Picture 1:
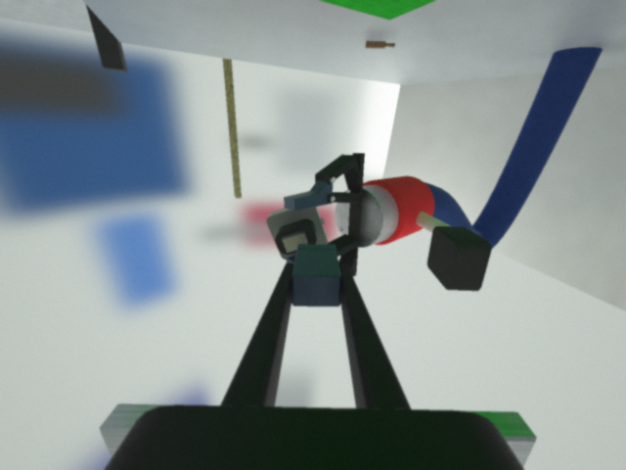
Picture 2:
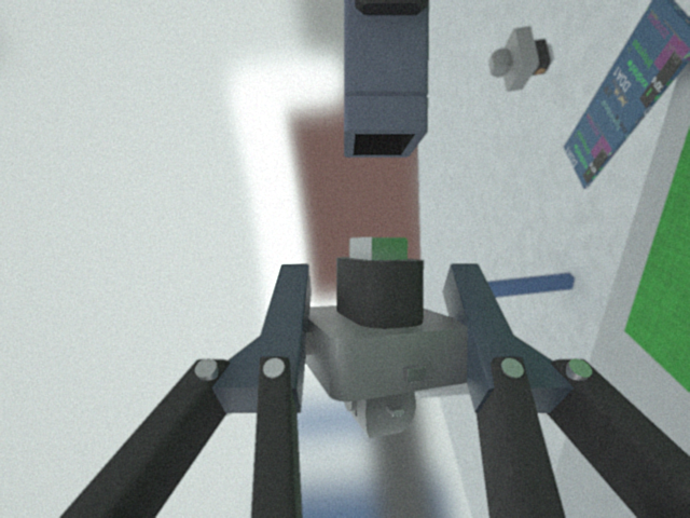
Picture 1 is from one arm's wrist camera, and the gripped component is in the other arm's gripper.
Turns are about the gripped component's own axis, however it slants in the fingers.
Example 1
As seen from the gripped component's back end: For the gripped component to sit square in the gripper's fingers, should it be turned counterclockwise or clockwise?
counterclockwise
